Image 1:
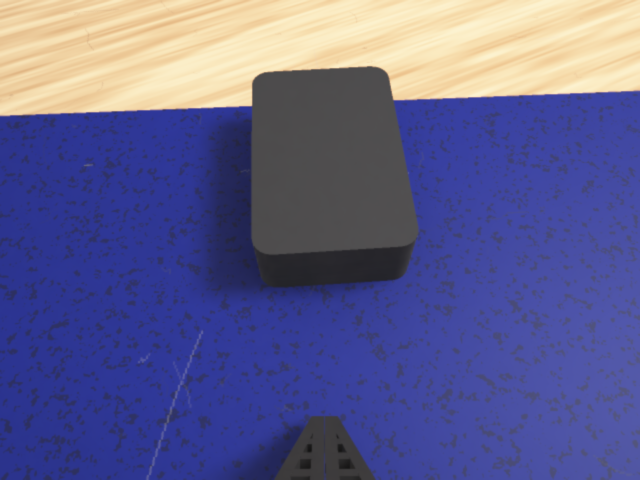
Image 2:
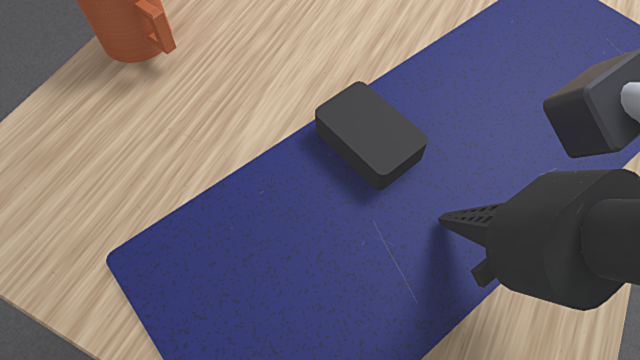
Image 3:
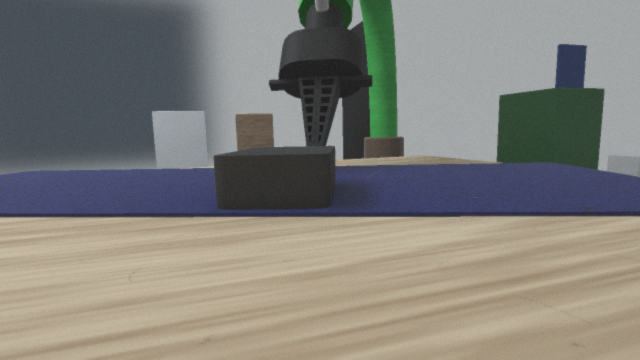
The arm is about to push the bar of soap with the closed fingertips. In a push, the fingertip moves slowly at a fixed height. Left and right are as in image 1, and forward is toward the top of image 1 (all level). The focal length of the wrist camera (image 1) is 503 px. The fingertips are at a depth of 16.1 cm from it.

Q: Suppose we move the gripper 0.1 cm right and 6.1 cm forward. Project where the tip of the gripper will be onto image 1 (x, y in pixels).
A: [326, 259]

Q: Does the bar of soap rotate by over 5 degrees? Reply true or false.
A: false

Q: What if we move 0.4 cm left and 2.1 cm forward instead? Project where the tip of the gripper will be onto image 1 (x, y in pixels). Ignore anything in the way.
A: [312, 363]

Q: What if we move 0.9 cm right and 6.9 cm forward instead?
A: [348, 241]

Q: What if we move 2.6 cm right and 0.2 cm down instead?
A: [403, 428]

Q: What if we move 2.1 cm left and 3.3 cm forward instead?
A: [265, 329]
